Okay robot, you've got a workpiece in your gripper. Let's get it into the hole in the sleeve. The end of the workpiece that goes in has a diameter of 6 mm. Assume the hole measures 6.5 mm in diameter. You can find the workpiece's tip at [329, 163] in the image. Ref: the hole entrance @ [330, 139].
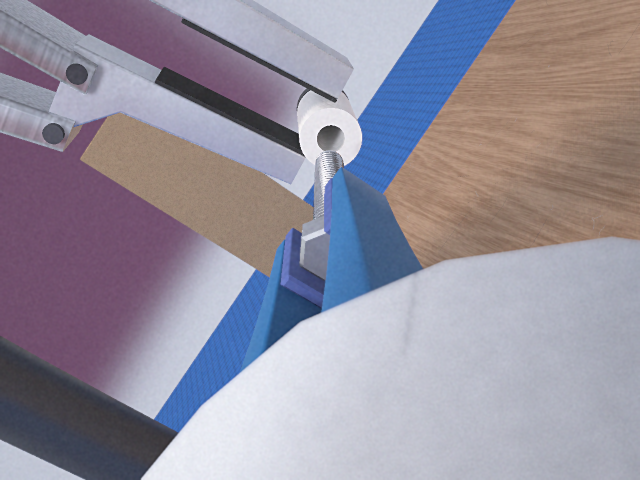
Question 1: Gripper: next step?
Tilt the workpiece's tail end 5° right and 4° closer to the camera, pivoting on its tip. Shift the workpiece 1.5 mm right. Then push it straight in.
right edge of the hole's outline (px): [344, 135]
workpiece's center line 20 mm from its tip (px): [329, 206]
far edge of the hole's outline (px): [333, 152]
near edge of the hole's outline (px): [327, 125]
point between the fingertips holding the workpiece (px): [330, 220]
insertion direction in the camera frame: [-0.06, -0.41, 0.91]
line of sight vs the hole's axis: 16°
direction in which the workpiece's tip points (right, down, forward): [0.00, -0.50, 0.87]
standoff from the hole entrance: 17.8 mm
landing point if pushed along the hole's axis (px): [324, 139]
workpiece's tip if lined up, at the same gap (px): [336, 162]
